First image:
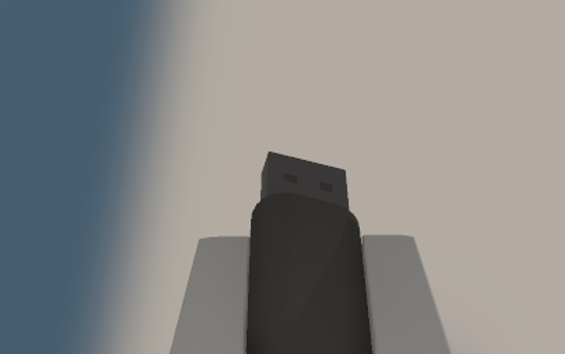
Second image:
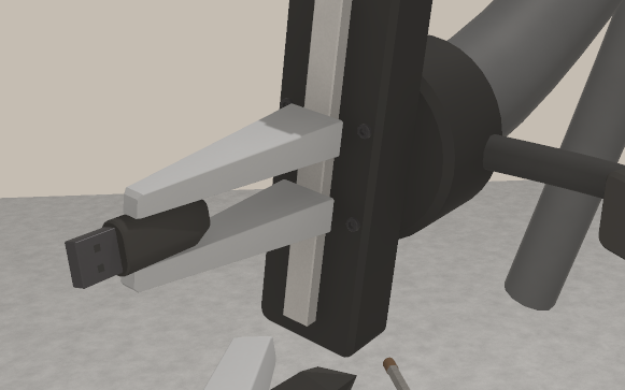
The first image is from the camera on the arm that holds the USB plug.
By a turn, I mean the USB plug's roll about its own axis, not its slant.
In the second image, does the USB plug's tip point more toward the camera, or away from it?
Toward
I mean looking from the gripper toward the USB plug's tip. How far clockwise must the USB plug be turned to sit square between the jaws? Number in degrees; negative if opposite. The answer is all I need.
-17.7
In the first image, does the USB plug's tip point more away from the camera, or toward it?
Away
